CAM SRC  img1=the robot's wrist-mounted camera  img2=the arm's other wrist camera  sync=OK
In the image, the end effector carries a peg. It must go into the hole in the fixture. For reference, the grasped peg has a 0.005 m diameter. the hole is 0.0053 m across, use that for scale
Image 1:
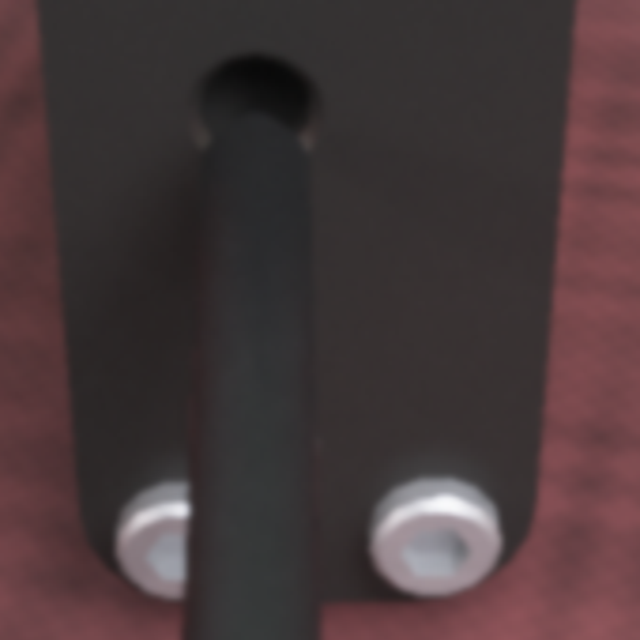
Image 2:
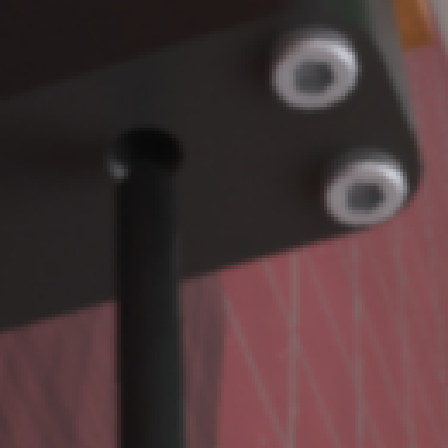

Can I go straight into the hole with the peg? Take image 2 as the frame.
Yes. It's lined up and straight, so guide it straight in.
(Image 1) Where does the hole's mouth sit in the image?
x=255, y=113
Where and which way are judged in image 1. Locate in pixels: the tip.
x=255, y=131
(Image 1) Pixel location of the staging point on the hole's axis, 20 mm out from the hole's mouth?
x=258, y=371
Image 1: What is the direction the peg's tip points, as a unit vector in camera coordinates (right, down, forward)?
[0.01, -0.64, 0.77]
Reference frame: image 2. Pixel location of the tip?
x=145, y=168
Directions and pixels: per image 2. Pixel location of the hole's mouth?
x=144, y=155
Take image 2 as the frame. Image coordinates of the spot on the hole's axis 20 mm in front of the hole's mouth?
x=150, y=328
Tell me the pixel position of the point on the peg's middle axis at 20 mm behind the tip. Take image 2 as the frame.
x=149, y=341
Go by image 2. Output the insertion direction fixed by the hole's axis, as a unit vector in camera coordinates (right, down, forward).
[0.00, -0.64, 0.77]
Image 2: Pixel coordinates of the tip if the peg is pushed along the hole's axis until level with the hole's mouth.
x=144, y=155
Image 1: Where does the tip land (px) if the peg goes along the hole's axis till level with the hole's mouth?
x=255, y=113
